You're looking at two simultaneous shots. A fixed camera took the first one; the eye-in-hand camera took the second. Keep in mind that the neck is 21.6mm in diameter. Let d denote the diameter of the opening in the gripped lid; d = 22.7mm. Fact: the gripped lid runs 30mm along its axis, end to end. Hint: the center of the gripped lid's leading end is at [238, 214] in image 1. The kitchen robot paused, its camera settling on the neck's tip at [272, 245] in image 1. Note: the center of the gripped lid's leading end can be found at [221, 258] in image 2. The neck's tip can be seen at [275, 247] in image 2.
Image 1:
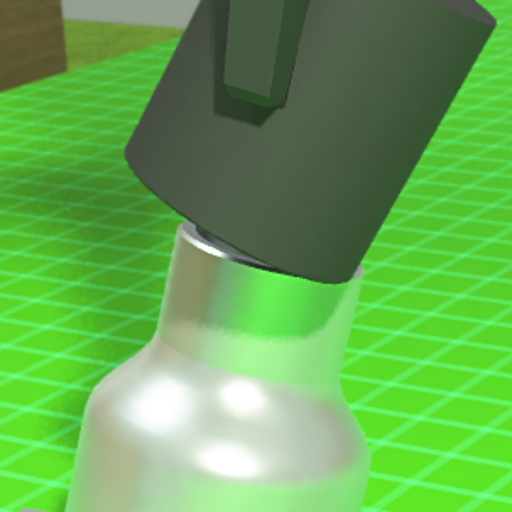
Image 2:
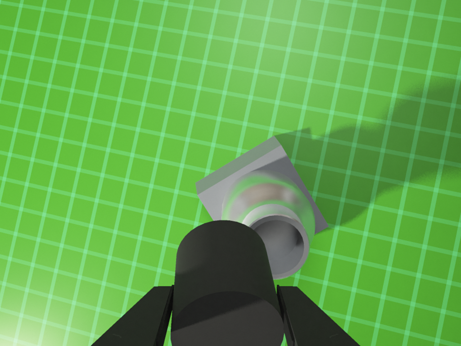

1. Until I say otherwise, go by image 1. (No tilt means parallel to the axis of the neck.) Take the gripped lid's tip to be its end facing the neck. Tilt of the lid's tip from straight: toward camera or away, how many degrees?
Away, 2°

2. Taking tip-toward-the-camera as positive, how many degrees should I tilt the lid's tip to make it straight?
2 degrees

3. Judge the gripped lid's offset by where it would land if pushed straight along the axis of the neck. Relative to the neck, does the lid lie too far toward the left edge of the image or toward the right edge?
It lies too far toward the left edge.

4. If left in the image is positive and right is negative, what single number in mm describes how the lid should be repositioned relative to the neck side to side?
-4.3 mm

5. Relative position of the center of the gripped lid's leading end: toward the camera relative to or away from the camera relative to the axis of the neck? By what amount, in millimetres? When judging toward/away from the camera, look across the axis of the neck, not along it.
Toward, 16.1 mm

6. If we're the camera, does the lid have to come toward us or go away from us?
away from us

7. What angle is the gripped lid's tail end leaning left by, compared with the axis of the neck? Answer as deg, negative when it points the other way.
-16
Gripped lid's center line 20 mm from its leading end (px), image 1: [332, 42]
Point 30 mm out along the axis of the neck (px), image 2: [289, 290]
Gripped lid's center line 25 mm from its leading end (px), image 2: [226, 320]
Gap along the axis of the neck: 5.9 mm
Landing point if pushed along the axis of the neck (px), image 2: [221, 250]
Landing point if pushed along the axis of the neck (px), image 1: [227, 269]
